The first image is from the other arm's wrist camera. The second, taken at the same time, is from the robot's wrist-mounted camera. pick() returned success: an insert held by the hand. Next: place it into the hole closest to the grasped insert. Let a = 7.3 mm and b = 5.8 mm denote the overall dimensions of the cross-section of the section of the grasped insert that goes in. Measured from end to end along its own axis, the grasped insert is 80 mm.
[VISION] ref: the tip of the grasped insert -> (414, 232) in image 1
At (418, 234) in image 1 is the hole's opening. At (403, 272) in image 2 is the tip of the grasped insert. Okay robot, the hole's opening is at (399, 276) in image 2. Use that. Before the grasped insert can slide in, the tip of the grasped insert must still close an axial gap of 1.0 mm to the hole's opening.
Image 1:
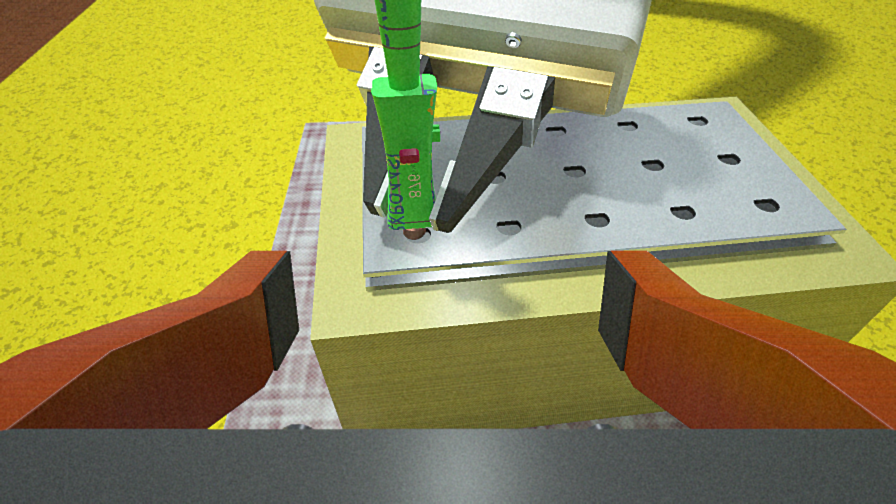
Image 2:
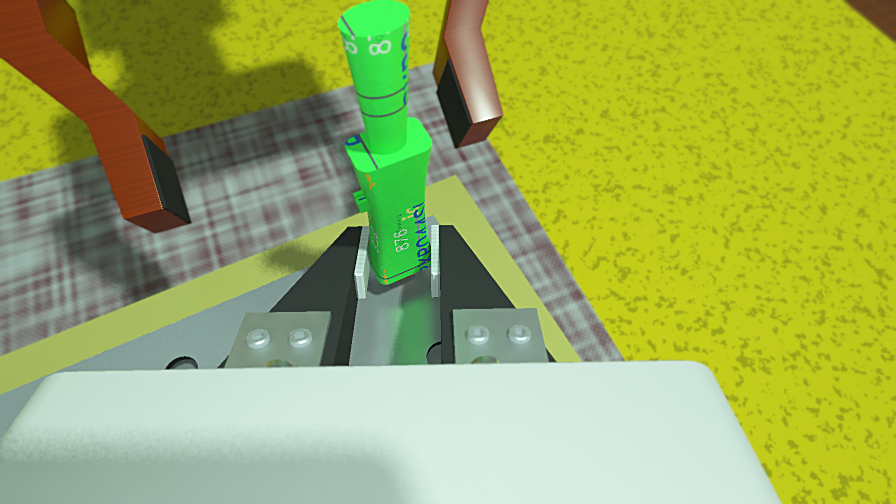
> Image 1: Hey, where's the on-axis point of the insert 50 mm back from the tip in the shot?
(404, 91)
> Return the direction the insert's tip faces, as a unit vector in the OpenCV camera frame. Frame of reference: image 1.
[0.00, 0.68, 0.73]
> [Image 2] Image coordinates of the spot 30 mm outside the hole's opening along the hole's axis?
(391, 212)
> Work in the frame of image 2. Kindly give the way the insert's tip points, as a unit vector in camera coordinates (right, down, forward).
[-0.01, 0.53, 0.85]
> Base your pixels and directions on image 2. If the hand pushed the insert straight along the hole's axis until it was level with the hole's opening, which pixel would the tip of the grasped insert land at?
(403, 274)
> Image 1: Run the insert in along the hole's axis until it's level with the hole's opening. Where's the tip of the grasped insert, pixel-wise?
(414, 234)
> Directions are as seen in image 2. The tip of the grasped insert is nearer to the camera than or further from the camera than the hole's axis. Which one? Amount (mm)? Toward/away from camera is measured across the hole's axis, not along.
Further, 0.4 mm
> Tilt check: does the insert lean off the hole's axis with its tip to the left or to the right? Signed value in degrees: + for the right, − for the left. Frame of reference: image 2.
0.2
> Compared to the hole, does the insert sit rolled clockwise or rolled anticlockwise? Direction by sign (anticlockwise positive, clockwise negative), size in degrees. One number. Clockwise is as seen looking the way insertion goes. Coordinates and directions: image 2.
-0.7
